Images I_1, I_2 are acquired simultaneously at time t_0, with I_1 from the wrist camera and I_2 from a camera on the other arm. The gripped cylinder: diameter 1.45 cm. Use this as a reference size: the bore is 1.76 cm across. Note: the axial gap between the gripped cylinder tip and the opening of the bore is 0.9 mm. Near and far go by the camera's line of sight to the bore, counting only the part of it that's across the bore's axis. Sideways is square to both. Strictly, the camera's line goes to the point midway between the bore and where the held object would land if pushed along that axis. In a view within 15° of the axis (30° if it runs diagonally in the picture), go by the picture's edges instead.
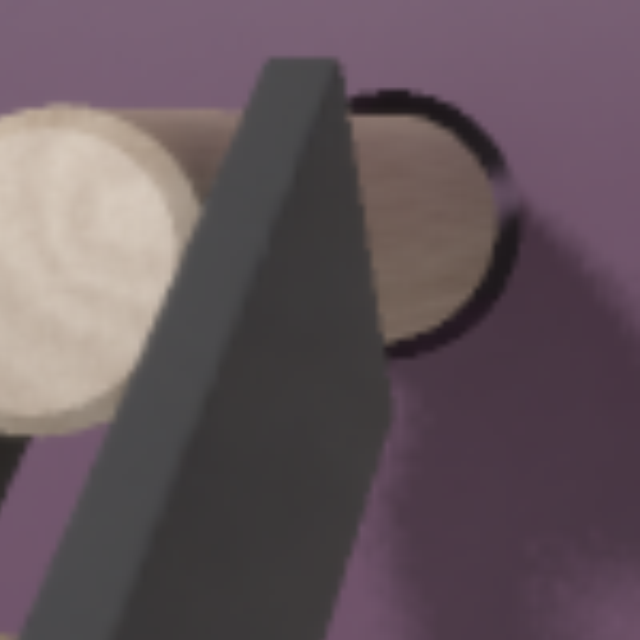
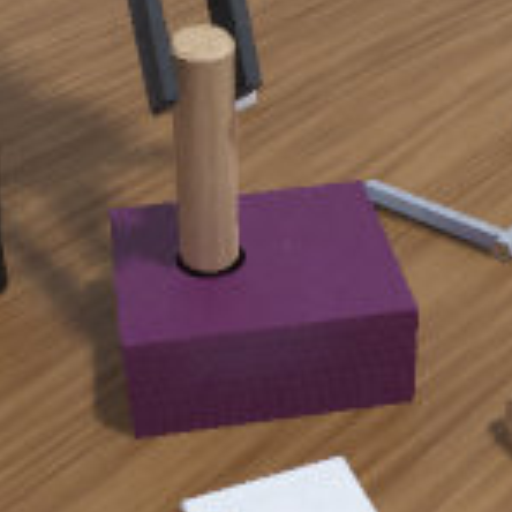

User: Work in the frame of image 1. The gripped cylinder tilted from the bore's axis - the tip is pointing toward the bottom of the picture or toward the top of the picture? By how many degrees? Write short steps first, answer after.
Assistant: Tip at (390, 226)
50 mm back along its center line: (121, 260)
If it were straight, that would be at (127, 387)
The difference has a component of 111.3 px toward the top of the picture
At about 20.76 px/mm, that's 111.3 / 20.76 = 5.4 mm
Its rear end leans asin(5.4 / 50) = 6° that way, so its tip points toward the bottom of the picture
=> 6° down
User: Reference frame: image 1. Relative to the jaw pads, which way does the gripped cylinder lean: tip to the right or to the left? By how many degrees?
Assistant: 1° right
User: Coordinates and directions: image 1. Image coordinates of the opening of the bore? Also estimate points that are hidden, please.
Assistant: (389, 224)
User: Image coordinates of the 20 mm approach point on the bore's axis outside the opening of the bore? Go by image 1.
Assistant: (303, 276)
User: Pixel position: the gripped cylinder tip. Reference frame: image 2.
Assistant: (209, 255)
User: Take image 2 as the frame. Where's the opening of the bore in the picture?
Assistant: (211, 258)
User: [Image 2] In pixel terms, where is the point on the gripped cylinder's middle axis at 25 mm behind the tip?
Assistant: (206, 174)
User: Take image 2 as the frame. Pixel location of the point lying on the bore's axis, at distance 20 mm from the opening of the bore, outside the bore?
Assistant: (205, 189)
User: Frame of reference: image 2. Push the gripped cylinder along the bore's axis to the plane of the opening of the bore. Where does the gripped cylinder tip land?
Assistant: (209, 258)
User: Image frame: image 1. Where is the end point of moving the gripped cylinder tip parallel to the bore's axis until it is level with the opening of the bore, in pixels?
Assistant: (393, 224)
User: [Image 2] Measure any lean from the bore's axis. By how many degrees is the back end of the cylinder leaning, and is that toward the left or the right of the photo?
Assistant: 2°, toward the right.
